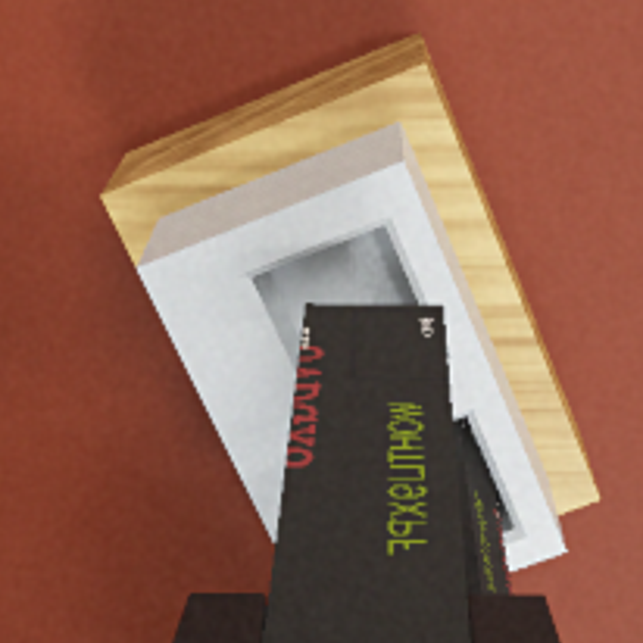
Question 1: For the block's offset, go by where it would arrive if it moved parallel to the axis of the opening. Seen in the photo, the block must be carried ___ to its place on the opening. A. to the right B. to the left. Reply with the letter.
B

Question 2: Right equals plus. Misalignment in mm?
4 mm

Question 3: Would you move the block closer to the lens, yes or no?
No

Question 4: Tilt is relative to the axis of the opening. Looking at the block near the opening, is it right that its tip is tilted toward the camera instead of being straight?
Yes

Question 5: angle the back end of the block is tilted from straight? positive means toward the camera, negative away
-4.3°

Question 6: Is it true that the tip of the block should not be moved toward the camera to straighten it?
Yes

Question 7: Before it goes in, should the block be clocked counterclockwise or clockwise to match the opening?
counterclockwise

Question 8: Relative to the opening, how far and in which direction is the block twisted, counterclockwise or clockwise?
It's twisted 22.7° clockwise.
